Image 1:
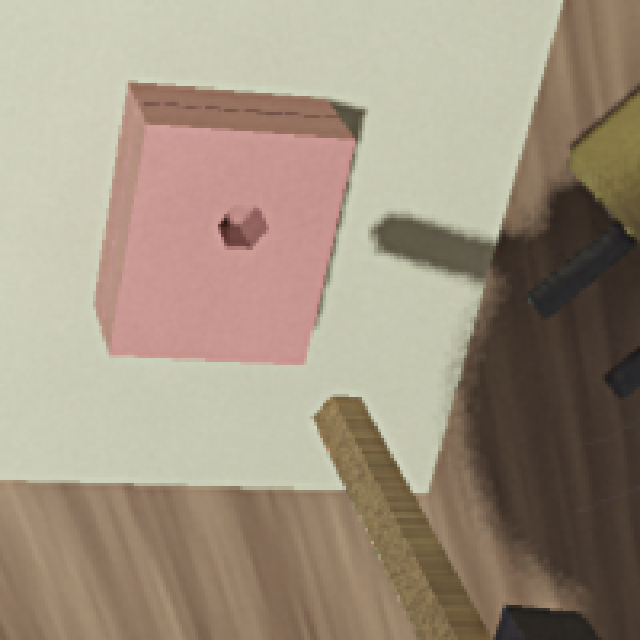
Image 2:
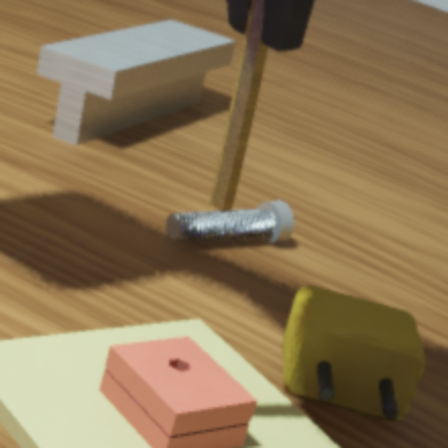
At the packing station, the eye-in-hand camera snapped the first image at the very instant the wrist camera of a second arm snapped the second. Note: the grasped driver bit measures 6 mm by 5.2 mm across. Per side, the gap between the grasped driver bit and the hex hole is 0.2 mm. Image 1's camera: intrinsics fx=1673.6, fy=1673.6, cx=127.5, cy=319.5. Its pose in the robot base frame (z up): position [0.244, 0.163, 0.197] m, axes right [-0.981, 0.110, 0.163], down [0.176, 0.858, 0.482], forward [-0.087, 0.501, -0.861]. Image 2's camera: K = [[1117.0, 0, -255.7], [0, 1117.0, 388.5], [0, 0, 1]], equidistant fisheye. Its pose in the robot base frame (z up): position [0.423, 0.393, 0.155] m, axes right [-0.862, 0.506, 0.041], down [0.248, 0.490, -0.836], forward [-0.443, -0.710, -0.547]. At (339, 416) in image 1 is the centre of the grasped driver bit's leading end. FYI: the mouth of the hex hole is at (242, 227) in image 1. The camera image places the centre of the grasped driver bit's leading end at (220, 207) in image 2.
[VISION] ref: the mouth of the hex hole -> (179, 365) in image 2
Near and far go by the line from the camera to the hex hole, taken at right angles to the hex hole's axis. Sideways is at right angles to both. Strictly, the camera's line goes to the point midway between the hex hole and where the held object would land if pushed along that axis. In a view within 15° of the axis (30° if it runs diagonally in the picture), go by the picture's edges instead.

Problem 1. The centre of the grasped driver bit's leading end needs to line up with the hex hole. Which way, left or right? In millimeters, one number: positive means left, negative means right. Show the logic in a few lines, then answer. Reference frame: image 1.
Tip at (339, 416), hex hole at (242, 227)
Gap along the axis ≈ 43.3 mm
Pushed straight in, it lands at (243, 226)
Its miss has a component of 0.5 px right
Scale that way ≈ 8.28 px/mm
Offset = 0.5 / 8.28 = 0.1 mm
Final answer: 0.1

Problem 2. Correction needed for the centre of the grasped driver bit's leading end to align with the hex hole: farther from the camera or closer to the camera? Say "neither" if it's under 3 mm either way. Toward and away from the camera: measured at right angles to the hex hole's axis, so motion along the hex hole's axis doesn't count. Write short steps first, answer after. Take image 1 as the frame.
Image 1: tip at (339, 416), hex hole at (242, 227)
Image 2: tip at (220, 207), hex hole at (179, 365)
Let g be the gap along the axis, d the offset away from image 1's camera, and s the offset to the right in image 1
s ≈ 0.1 mm
In image 1 it looks 21.0 mm out along the axis: 0.49 g + 0.87 d = 21.0
In image 2 it looks 38.1 mm out along the axis: 0.88 g - 0.11 d + 0.46 s = 38.1
Solving: g = 43.2 mm, d = -0.2 mm
Final answer: neither
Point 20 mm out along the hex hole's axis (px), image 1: (282, 305)
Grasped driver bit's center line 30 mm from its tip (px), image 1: (437, 606)
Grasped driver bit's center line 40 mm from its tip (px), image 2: (256, 43)
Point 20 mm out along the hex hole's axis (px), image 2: (198, 294)
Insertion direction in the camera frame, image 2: [-0.04, 0.84, 0.55]
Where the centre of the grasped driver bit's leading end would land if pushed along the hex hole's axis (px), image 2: (179, 364)
